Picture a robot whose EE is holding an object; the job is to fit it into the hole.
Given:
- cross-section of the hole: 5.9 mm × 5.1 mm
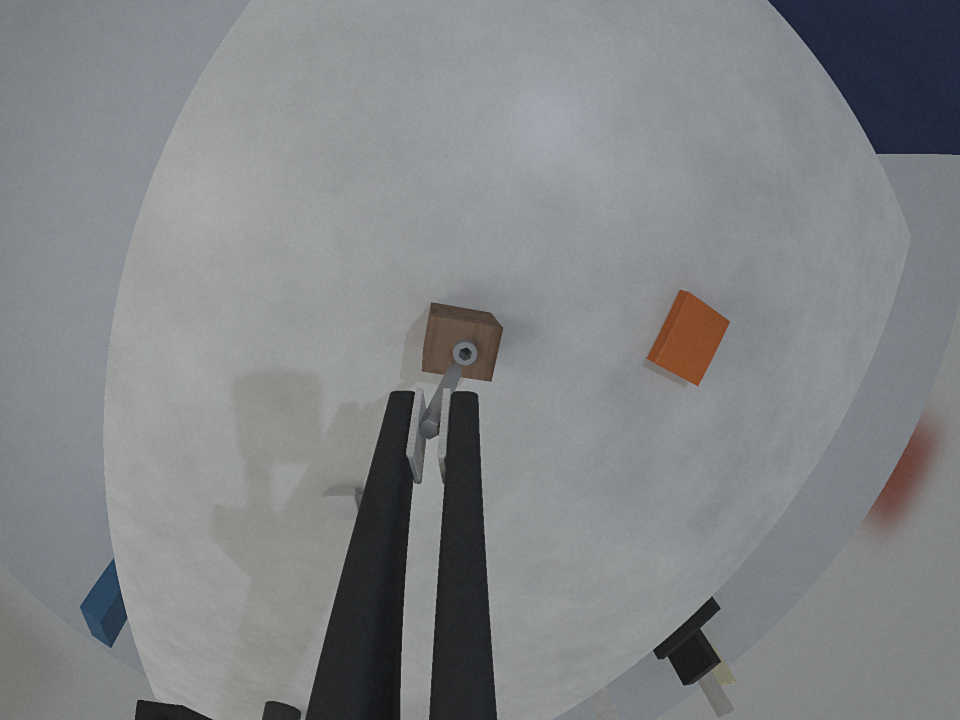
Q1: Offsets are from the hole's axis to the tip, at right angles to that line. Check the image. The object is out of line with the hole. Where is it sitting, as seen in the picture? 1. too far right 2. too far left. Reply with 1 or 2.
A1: 2
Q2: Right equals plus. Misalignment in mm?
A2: -5.0 mm
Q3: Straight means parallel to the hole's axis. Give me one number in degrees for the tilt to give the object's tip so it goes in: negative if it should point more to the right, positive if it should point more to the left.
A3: +9°
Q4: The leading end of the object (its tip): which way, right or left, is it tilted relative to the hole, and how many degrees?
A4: Right, 9°
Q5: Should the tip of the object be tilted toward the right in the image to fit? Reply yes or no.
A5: no
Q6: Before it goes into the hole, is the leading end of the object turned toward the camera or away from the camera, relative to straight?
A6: away
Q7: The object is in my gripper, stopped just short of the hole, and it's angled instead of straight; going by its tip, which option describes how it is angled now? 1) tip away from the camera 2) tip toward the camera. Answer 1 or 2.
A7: 1
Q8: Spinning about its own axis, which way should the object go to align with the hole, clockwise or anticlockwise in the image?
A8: It should go clockwise.
